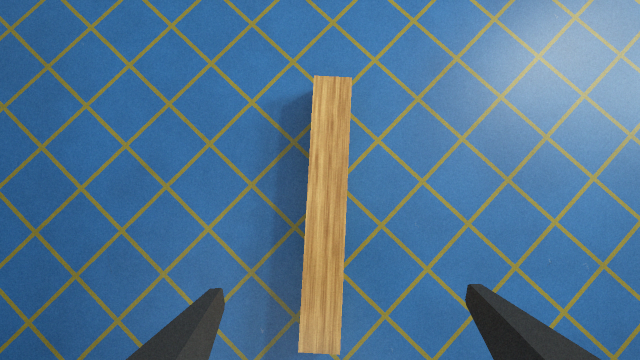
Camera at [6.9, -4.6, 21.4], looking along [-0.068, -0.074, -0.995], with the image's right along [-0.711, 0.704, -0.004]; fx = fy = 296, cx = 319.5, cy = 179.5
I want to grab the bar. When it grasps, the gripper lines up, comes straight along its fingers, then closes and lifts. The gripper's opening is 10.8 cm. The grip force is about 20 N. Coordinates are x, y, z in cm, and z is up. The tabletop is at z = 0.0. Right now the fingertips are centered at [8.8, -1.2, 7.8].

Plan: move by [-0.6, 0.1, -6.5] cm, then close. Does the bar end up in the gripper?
Yes.
